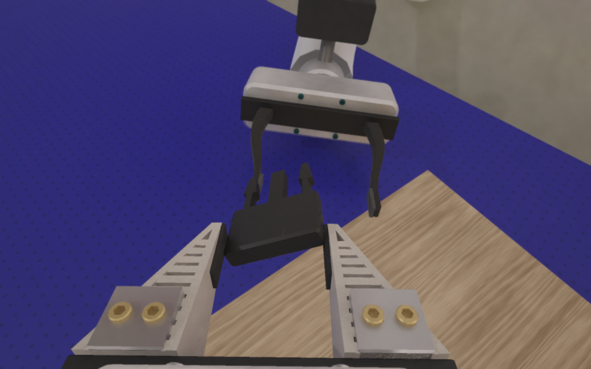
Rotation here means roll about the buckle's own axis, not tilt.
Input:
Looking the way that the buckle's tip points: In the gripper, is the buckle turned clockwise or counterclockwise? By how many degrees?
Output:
19° counterclockwise
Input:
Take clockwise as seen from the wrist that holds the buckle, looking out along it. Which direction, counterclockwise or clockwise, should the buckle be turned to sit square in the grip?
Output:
Clockwise
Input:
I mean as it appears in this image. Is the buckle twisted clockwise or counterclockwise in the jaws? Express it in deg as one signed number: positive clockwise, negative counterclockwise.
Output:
-19
